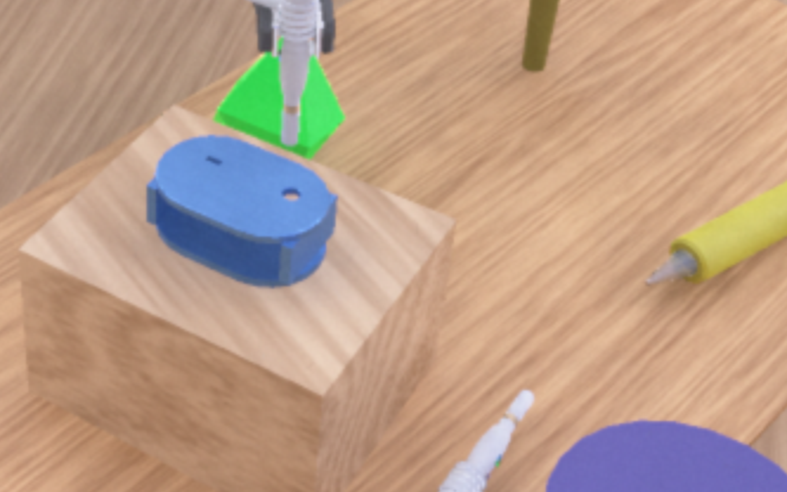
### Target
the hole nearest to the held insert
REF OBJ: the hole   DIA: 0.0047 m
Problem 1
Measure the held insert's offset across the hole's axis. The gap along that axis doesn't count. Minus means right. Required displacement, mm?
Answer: -1.4 mm
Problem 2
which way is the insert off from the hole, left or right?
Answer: left
